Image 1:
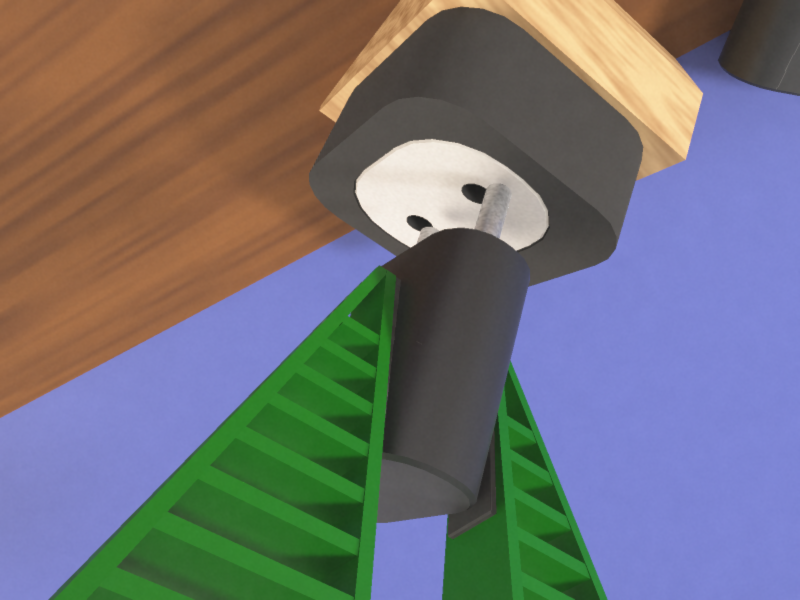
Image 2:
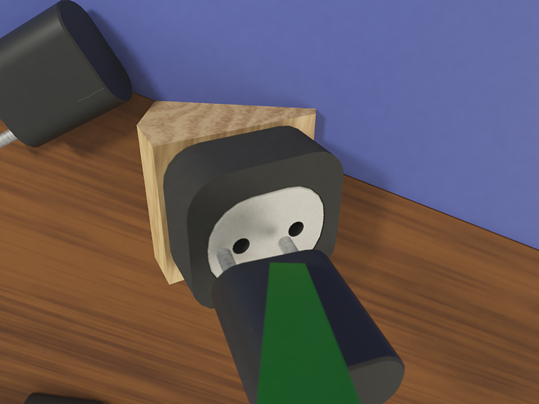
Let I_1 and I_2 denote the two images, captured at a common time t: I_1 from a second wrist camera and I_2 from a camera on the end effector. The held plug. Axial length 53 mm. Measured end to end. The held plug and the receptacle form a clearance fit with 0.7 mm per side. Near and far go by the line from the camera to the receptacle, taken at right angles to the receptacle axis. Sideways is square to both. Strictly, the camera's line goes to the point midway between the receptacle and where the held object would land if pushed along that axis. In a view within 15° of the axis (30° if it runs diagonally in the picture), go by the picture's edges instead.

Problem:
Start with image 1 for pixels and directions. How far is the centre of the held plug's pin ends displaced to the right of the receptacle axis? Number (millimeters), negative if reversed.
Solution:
3

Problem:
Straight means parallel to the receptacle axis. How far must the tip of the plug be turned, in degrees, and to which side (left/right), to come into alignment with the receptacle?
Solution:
3 degrees, right

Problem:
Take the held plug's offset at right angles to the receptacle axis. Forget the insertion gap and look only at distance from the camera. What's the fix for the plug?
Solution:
Move it away from the camera.

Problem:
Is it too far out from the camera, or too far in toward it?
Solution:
Too far in toward the camera, 6 mm.

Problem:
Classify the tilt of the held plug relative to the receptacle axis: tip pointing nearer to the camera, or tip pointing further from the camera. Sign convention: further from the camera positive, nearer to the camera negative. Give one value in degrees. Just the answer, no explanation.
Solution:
8
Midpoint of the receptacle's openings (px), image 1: (446, 209)
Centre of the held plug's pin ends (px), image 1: (464, 212)
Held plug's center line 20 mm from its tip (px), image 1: (435, 303)
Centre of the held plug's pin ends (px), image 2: (254, 247)
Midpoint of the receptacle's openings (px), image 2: (269, 237)
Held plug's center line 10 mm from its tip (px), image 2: (265, 268)
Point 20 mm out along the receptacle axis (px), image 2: (303, 277)
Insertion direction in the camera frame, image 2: [-0.47, -0.48, 0.74]
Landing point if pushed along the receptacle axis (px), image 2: (250, 242)
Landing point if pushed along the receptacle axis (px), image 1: (469, 200)

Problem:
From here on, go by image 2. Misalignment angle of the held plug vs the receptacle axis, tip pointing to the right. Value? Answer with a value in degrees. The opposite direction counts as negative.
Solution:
7

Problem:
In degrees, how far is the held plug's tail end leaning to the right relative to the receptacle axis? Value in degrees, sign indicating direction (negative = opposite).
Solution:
-7
